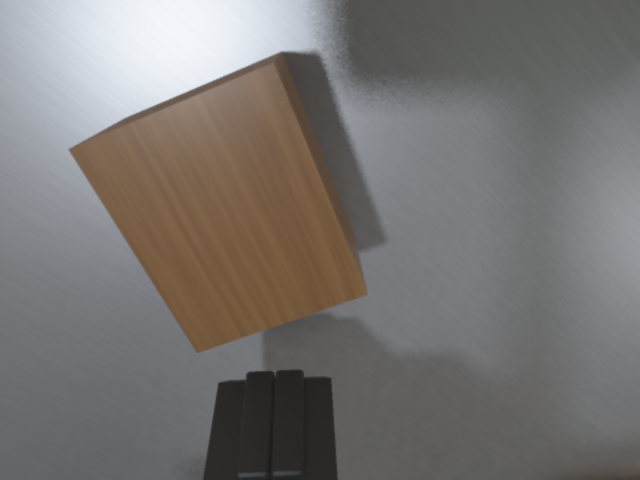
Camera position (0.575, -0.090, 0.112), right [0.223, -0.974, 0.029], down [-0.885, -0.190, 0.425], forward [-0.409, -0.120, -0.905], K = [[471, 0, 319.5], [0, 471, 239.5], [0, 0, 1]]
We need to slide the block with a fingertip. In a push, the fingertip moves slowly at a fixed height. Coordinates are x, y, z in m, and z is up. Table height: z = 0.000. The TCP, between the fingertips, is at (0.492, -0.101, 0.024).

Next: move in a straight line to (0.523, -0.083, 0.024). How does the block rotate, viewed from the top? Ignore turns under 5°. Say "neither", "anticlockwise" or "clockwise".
clockwise

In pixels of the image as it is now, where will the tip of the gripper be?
(221, 273)
